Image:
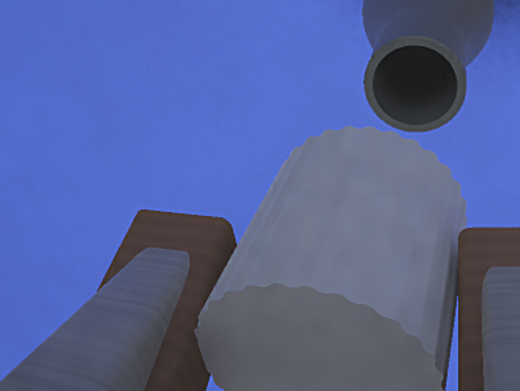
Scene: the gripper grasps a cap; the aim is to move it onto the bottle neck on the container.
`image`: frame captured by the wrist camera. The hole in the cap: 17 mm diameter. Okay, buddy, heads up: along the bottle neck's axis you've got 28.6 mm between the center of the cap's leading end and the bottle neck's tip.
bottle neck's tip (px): [414, 85]
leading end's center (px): [370, 208]
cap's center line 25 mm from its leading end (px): [316, 372]
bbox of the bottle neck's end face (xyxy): [363, 36, 466, 133]
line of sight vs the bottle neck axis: 20 deg
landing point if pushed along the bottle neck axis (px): [392, 116]
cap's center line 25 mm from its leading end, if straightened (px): [336, 350]
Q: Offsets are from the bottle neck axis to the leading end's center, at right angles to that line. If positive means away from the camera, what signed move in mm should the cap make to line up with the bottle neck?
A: -5.7 mm
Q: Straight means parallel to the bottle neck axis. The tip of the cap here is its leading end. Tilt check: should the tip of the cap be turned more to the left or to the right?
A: left
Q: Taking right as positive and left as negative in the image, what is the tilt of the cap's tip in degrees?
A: 3°
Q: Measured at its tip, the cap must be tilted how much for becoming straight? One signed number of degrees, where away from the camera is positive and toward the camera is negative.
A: +8°
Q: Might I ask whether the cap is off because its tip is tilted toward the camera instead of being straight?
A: Yes
